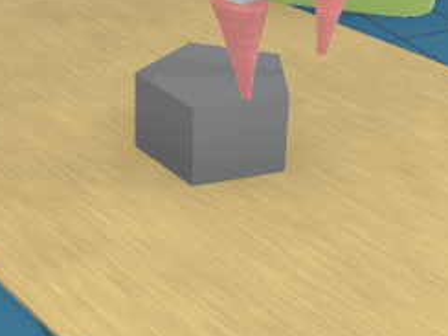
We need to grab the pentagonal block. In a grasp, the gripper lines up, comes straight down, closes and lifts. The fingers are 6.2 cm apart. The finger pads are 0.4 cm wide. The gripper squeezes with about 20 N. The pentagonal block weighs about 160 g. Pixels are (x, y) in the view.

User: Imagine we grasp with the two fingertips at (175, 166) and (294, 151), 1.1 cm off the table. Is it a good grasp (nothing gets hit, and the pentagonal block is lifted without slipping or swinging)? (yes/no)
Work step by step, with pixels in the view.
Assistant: Way in: clear.
The fingers overlap it by 3.2 cm from their tips.
Width at the pads: 5.3 cm
Once gripped, the pads press on it about 20° from head-on.
Weight: about 160 g
Center of mass: (215, 110), 3.4 cm horizontally from the middle of where it's gripped
The pads can hold that.
Answer: yes
